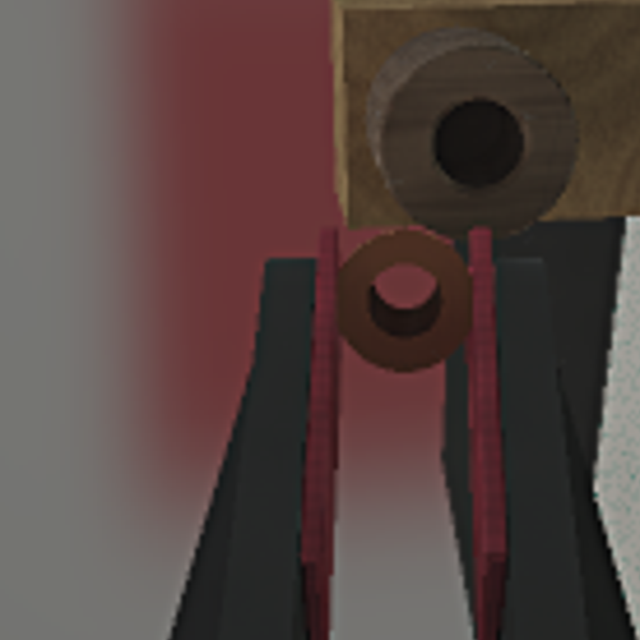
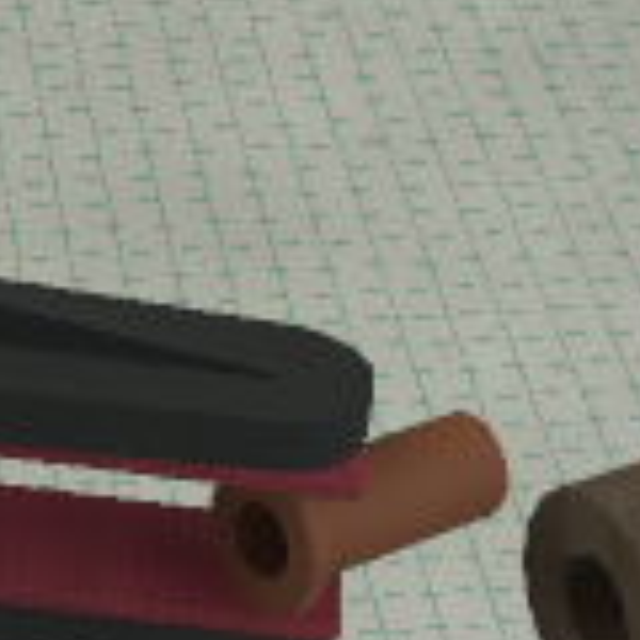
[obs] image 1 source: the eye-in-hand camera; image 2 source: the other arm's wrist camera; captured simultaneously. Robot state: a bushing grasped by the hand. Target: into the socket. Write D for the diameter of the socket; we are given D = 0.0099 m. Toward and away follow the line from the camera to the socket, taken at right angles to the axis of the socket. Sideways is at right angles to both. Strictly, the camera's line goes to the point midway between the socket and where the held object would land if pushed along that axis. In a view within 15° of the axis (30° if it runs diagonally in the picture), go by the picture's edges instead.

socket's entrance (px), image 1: (480, 145)
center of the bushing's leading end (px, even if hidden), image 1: (404, 276)
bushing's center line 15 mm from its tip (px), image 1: (404, 291)
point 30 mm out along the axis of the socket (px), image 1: (534, 210)
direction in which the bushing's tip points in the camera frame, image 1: [-0.02, 0.02, 1.00]
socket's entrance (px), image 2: (590, 611)
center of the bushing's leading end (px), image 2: (469, 464)
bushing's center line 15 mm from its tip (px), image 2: (339, 511)
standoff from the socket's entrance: 0.0046 m
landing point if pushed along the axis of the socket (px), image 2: (514, 450)
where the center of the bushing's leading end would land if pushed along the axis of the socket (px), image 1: (400, 264)
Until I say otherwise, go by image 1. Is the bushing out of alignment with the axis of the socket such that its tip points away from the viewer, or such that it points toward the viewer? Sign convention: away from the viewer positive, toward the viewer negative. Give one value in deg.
13
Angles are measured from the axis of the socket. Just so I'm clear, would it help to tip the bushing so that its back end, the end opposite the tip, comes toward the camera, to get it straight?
No
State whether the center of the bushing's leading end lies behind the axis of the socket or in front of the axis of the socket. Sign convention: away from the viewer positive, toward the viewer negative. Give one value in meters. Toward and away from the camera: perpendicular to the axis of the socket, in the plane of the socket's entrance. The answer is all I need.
0.0072
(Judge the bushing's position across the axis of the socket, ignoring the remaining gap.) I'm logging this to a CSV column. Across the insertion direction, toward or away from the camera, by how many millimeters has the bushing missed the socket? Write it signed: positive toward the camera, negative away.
-7.2
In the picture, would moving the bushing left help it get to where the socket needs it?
No
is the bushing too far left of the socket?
yes
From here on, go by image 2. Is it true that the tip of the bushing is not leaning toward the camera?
Yes
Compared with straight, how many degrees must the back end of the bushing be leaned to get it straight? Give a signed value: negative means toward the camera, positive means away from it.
+12°
